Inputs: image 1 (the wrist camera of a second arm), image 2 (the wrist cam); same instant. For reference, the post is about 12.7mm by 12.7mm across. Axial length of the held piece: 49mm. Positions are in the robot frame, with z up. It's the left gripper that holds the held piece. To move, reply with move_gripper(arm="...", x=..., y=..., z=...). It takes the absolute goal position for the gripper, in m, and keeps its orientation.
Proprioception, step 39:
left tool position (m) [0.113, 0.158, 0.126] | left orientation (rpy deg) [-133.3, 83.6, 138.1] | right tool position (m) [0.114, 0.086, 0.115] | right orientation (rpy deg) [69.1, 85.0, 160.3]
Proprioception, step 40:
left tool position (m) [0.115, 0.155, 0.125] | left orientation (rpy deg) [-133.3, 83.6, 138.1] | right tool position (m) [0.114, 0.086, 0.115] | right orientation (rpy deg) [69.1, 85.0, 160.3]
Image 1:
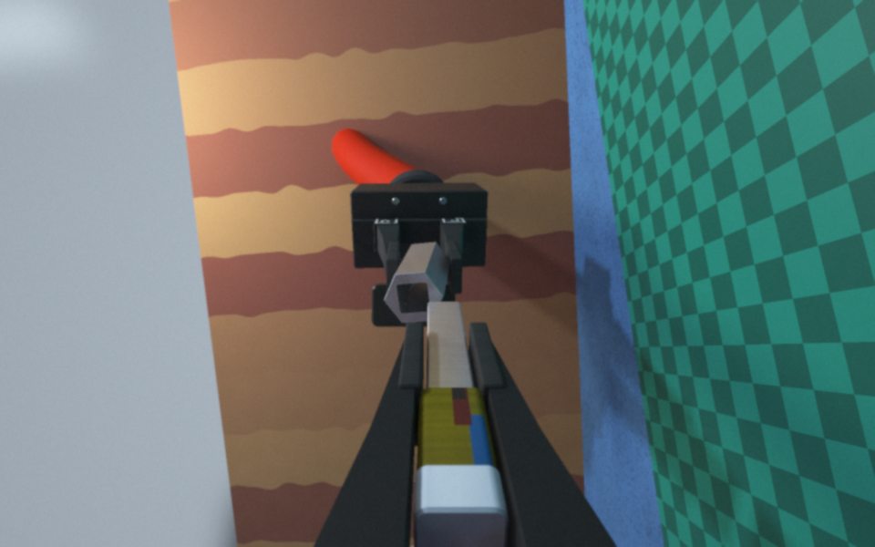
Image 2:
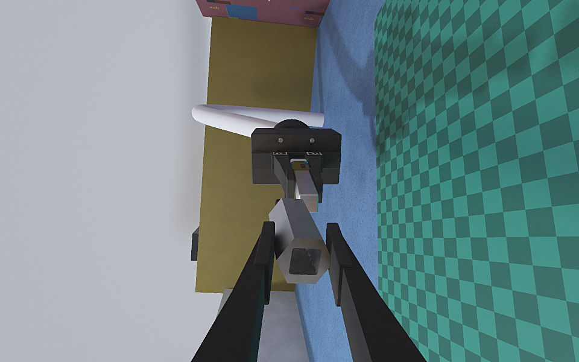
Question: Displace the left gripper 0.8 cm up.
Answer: move_gripper(arm="left", x=0.115, y=0.155, z=0.133)

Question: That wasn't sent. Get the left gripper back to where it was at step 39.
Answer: move_gripper(arm="left", x=0.113, y=0.158, z=0.126)
